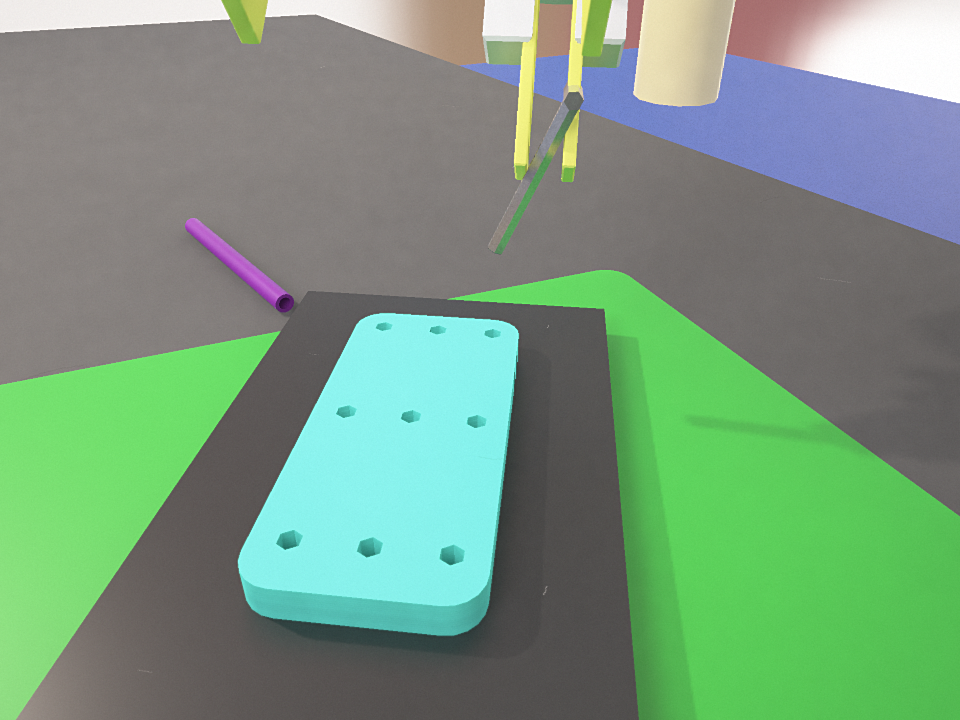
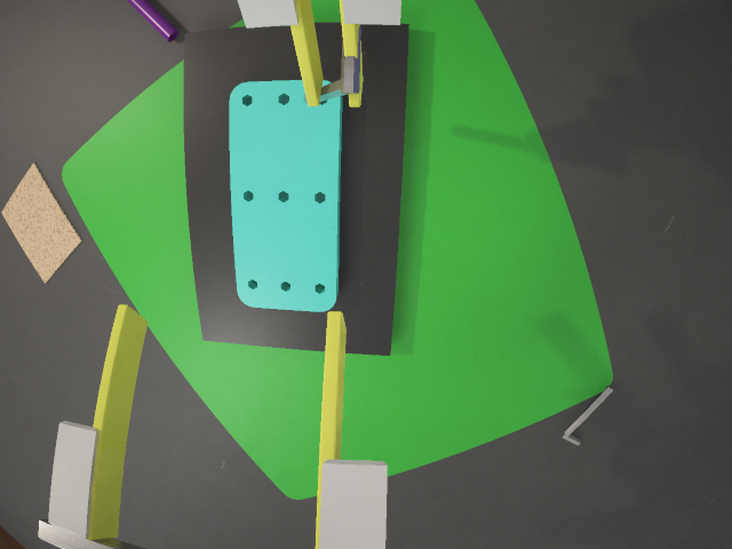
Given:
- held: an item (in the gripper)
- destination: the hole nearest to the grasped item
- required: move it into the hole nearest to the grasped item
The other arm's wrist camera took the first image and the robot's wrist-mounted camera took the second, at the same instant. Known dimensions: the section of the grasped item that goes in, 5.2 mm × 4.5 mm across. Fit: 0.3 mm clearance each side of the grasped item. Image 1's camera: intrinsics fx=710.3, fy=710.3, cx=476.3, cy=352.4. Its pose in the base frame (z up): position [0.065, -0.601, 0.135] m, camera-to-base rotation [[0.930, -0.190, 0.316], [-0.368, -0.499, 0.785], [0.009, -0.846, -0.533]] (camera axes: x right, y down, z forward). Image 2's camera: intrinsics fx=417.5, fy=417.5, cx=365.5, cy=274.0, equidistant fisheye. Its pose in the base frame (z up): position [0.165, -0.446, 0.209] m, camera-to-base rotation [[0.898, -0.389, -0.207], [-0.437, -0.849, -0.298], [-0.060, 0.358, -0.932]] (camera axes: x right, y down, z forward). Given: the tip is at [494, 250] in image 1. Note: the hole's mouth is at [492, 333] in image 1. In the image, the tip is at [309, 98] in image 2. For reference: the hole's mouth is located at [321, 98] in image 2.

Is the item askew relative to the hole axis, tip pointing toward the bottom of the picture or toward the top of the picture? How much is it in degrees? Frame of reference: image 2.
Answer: 1° down
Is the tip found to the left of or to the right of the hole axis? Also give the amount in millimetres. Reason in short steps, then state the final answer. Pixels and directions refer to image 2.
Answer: Tip at [309, 98], hole at [321, 98]
Gap along the axis ≈ 29.3 mm
Pushed straight in, it lands at [321, 101]
Its miss has a component of 0.0 px to the right
Scale that way ≈ 2.21 px/mm
Offset = 0.0 / 2.21 = 0.0 mm
Answer: 0.0 mm
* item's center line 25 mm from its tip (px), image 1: [533, 175]
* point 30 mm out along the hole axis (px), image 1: [494, 246]
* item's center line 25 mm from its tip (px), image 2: [327, 91]
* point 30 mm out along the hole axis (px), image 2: [308, 95]
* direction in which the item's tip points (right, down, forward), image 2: [-0.36, -0.31, 0.88]
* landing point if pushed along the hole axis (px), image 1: [492, 335]
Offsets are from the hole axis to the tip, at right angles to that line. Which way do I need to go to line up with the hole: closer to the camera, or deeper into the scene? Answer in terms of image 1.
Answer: Deeper into the scene.
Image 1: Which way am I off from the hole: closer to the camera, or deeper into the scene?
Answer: Closer to the camera.
